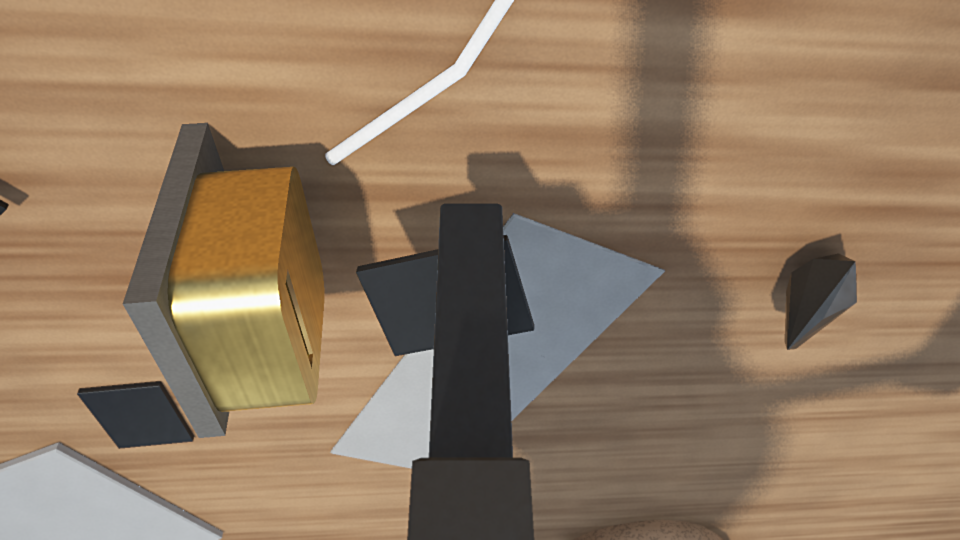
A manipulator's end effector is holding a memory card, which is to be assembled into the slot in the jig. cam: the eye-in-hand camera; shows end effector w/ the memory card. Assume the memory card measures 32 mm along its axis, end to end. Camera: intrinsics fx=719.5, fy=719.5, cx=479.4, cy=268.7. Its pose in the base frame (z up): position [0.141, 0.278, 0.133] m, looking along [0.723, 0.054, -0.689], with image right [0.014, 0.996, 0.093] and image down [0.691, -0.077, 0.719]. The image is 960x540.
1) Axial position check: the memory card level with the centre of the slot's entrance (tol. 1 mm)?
no
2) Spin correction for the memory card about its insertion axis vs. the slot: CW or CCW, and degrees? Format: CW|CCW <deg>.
CCW 11
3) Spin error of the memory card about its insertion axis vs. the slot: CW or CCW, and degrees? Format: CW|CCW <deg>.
CW 11
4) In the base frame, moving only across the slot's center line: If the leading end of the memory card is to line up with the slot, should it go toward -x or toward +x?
-x
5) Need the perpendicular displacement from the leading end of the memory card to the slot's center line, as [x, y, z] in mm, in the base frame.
[-9.5, 0.0, 8.8]
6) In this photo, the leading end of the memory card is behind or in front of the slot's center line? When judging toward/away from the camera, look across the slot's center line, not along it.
behind
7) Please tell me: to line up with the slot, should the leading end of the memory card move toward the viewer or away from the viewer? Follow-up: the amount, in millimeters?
toward, 12.9 mm
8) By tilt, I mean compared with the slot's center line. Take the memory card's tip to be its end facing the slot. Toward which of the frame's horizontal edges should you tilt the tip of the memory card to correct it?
Toward the top edge
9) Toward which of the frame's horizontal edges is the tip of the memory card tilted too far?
Toward the bottom edge
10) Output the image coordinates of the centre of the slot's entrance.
(300, 321)
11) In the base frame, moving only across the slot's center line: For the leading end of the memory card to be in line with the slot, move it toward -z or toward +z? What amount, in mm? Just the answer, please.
+z, 8.8 mm
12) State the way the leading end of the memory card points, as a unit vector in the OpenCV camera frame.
[-0.96, 0.20, 0.18]
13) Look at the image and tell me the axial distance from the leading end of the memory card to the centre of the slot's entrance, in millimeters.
13.6 mm
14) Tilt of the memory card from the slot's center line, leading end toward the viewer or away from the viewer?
away
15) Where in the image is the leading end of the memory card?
(376, 313)
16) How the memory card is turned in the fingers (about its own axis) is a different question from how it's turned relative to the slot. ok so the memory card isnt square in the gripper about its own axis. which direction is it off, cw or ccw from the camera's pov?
cw
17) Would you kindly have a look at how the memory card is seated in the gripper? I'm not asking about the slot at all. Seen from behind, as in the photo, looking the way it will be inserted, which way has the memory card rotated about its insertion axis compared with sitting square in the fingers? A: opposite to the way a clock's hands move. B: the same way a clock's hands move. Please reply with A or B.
B
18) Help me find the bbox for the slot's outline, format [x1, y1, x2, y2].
[286, 273, 312, 364]
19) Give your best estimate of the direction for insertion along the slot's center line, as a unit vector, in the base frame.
[0.00, -1.00, 0.00]
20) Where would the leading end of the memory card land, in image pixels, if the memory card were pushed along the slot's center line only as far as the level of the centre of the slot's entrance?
(312, 318)
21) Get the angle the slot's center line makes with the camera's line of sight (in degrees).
79 deg
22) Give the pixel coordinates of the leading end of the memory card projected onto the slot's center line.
(370, 316)
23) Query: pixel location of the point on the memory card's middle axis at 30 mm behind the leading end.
(512, 286)
